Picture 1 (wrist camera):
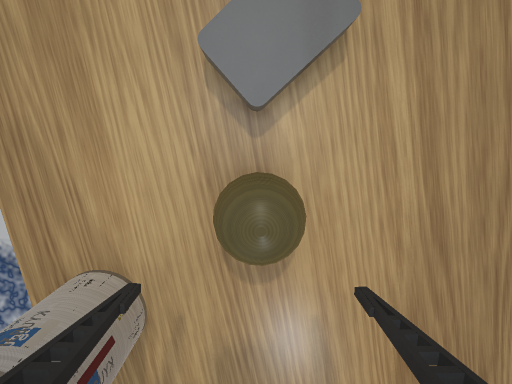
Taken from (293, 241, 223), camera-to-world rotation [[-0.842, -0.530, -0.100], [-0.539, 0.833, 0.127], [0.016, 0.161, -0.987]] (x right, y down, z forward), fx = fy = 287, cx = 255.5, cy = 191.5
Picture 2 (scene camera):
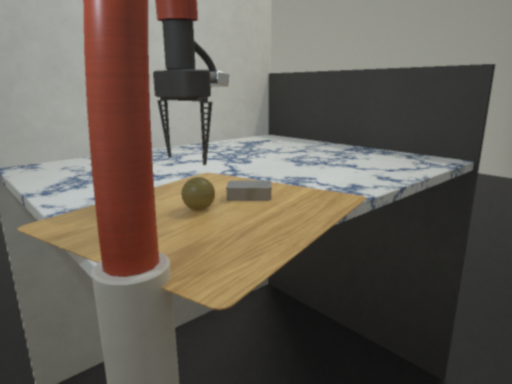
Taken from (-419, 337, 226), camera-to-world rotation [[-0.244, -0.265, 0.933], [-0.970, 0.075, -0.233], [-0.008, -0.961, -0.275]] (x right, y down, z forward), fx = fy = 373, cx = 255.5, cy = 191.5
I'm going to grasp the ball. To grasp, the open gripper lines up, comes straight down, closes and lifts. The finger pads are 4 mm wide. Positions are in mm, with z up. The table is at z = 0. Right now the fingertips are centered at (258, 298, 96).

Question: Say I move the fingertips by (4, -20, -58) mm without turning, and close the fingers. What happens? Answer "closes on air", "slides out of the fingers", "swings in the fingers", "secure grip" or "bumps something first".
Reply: secure grip

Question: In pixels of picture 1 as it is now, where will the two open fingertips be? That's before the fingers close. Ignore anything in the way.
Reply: (184, 217) and (336, 220)

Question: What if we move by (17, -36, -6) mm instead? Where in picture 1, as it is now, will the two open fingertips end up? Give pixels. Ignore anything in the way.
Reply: (153, 202) and (365, 206)

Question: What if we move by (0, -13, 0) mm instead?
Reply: (154, 266) and (369, 269)

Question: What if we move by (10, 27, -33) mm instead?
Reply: (124, 287) and (294, 290)

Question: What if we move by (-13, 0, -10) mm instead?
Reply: (170, 289) and (366, 292)

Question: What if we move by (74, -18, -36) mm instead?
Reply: (64, 165) and (244, 169)

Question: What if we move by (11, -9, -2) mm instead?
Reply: (132, 259) and (345, 262)

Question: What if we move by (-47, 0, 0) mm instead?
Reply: (226, 335) and (431, 337)

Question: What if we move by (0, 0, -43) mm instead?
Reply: (167, 253) and (329, 255)
